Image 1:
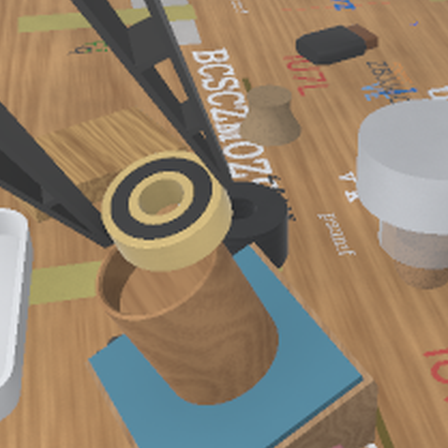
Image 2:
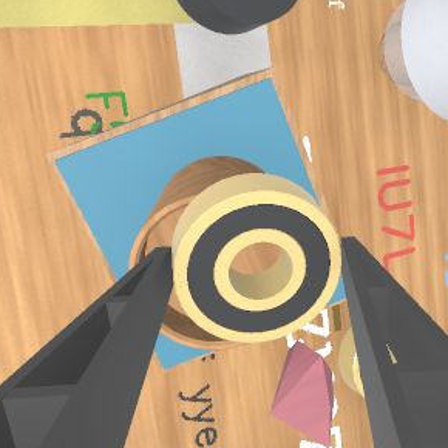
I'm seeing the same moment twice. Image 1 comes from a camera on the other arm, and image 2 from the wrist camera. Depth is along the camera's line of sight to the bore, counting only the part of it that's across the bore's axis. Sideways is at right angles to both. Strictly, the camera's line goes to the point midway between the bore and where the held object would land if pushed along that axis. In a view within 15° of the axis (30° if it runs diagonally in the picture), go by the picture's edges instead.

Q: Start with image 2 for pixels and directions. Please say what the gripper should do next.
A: Swing the held ball bearing's back end 8° left and 6° towards the camera, pivoting on its leading end. Shift the held ball bearing 8.4 mm left and 9.2 mm away from the camera. Then slide it straight in.
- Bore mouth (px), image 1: (155, 263)
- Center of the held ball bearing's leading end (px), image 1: (173, 221)
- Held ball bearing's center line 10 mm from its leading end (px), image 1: (162, 200)
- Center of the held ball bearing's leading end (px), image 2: (252, 247)
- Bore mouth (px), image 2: (215, 275)
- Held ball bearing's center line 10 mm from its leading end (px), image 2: (259, 267)
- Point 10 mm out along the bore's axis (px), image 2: (213, 292)
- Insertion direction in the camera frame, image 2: [-0.13, -0.28, 0.95]
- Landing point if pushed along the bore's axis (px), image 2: (252, 240)
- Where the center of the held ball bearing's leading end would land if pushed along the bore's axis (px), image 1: (181, 232)

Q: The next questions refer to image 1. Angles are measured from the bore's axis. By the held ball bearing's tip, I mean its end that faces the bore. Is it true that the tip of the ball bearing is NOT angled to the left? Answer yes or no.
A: no

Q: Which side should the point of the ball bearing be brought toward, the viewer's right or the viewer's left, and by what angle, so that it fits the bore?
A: The viewer's right, 5°

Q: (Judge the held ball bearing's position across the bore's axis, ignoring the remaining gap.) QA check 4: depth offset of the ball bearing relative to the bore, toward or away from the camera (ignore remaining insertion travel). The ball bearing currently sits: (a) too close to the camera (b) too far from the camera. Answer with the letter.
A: b
